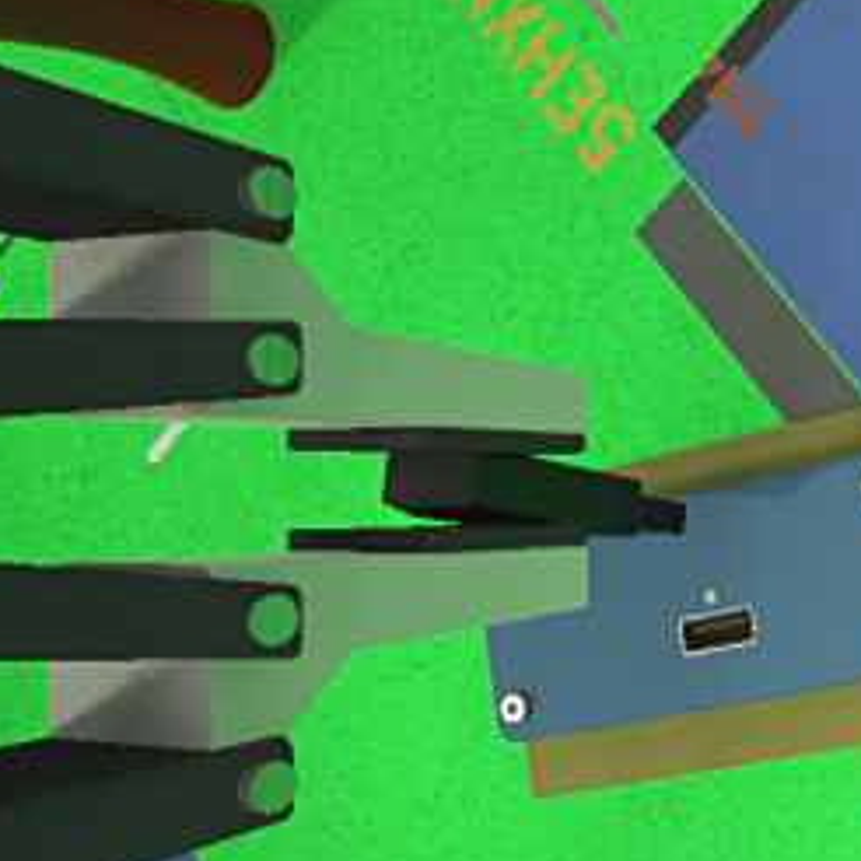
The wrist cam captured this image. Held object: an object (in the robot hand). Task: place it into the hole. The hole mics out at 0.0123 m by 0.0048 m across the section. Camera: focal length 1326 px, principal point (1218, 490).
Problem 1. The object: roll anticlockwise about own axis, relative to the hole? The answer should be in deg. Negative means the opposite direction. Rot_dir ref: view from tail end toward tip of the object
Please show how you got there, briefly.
Across its tip, its midline runs from (647, 534) to (650, 503)
Matched to the hole, that would run from (650, 534) to (648, 503)
So it's rolled about 11° clockwise
Answer: -11
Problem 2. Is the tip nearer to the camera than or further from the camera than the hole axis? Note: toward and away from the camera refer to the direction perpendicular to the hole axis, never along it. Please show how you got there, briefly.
Tip at (649, 518), hole at (717, 631)
Gap along the axis ≈ 10.2 mm
Pushed straight in, it lands at (696, 519)
Its miss has a component of 17.5 px further from the camera
Scale that way ≈ 5.7 px/mm
Offset = 17.5 / 5.7 = 3.1 mm
Answer: Further
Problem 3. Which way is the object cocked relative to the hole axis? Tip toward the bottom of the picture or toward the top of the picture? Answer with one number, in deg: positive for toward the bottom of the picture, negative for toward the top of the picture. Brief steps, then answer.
Tip at (649, 518)
30 mm back along its center line: (492, 490)
If it were straight, that would be at (478, 516)
The difference has a component of 25.6 px toward the top of the picture
At about 8.25 px/mm, that's 25.6 / 8.25 = 3.1 mm
Its tail end leans asin(3.1 / 30) = 6° that way, so its tip points toward the bottom of the picture
Answer: 6
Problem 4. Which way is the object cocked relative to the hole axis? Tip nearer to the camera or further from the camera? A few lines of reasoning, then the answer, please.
Tip at (649, 518)
30 mm back along its center line: (492, 490)
If it were straight, that would be at (478, 516)
The difference has a component of 13.3 px nearer to the camera
At about 6.67 px/mm, that's 13.3 / 6.67 = 2.0 mm
Its tail end leans asin(2.0 / 30) = 4° that way, so its tip points further from the camera
Answer: Further
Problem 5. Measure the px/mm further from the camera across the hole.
5.7
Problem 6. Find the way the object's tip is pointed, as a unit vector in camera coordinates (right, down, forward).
[0.22, 0.14, 0.97]
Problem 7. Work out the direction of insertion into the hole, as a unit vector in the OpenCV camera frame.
[0.28, 0.03, 0.96]
